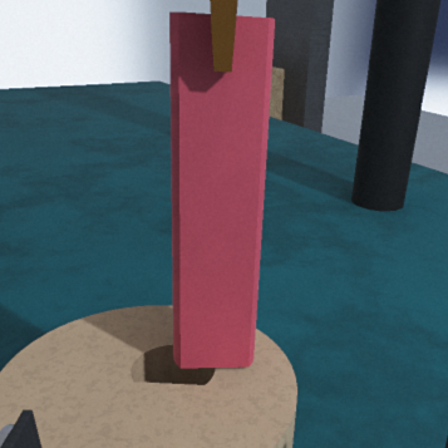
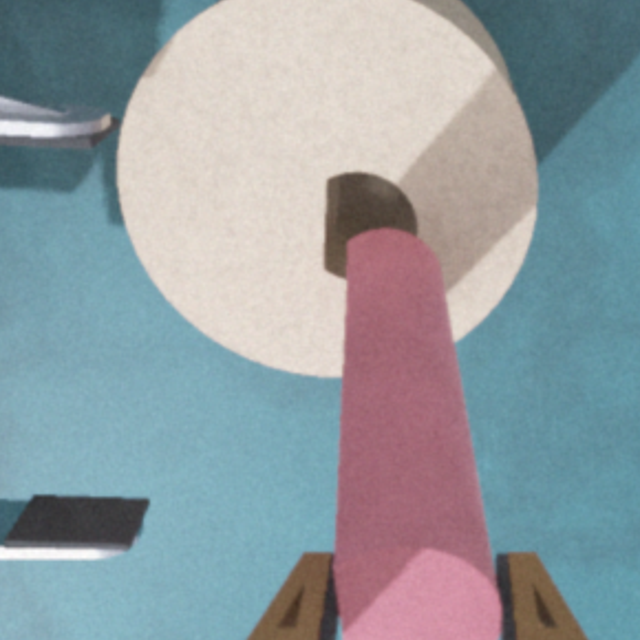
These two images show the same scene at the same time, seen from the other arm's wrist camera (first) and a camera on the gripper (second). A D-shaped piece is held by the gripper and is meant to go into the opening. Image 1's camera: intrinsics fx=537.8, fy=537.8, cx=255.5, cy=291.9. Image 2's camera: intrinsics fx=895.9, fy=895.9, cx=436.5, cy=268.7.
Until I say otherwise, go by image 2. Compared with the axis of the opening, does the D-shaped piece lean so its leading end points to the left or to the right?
left

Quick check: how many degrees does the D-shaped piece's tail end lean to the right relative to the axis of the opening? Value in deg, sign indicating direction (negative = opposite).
+4.0

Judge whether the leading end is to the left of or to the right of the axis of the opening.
right

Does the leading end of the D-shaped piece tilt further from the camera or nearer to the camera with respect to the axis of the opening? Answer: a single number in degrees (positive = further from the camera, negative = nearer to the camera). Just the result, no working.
-0.5

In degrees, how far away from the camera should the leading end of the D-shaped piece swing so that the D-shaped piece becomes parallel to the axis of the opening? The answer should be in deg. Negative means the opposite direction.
+0.5

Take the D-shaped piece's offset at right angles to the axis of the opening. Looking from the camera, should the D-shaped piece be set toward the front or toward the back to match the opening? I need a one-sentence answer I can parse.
It should be set toward the front.

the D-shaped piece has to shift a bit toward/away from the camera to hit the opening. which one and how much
toward, 12.6 mm

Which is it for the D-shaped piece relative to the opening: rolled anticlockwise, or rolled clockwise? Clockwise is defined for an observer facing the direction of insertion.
anticlockwise

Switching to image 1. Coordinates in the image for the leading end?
(213, 355)

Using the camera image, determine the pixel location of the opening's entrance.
(173, 368)

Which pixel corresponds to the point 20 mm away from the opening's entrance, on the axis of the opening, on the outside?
(171, 319)

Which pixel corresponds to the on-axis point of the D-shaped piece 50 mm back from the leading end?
(217, 220)

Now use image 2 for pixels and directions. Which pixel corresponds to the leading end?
(385, 281)

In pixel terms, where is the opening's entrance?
(358, 228)

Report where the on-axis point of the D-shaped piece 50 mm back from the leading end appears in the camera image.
(390, 394)

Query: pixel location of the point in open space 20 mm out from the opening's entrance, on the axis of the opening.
(351, 261)

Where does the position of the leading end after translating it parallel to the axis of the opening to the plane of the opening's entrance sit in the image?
(385, 279)

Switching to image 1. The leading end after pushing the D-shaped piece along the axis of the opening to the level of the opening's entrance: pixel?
(213, 357)
